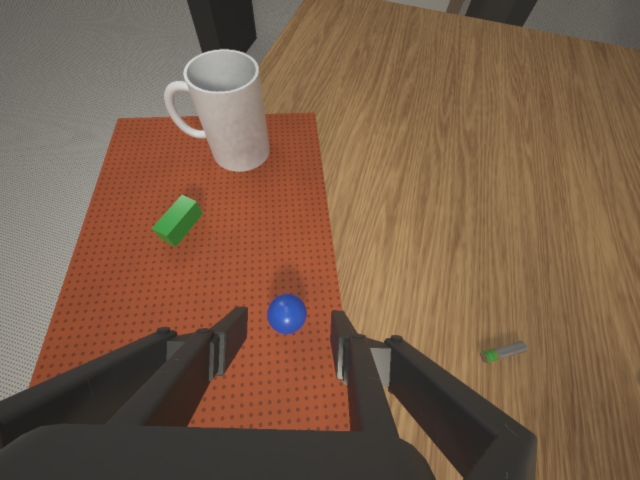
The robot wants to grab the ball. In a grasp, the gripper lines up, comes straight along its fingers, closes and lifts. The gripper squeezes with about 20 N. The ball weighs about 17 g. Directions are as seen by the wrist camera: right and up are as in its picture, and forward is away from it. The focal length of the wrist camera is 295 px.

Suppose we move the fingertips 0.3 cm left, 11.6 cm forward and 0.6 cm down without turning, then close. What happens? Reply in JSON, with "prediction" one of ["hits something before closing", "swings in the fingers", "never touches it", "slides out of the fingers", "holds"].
{"prediction": "hits something before closing"}
